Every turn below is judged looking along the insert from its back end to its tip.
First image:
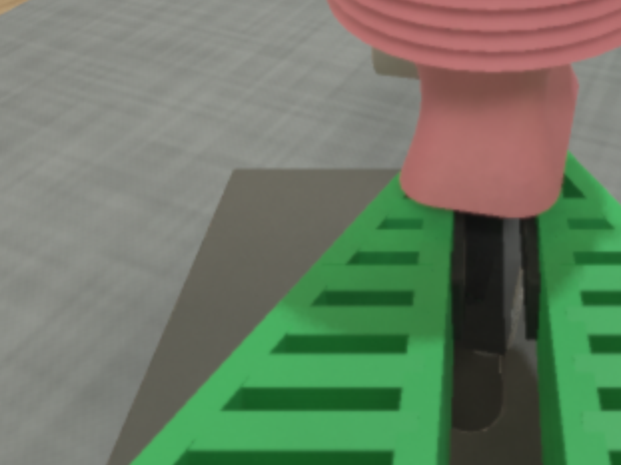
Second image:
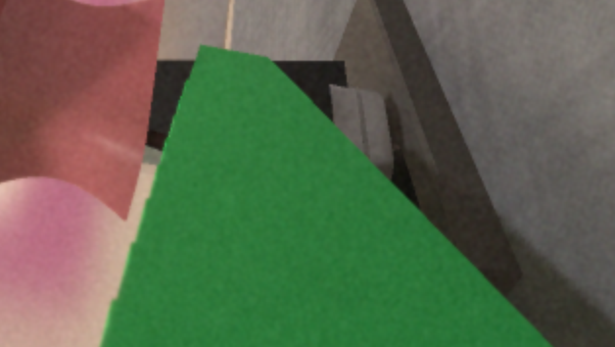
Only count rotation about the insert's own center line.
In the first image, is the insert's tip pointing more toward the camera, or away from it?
Away
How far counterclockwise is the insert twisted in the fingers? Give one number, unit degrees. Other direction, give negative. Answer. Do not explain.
-12
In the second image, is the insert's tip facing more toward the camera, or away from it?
Away
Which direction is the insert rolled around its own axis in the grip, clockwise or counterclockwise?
Clockwise
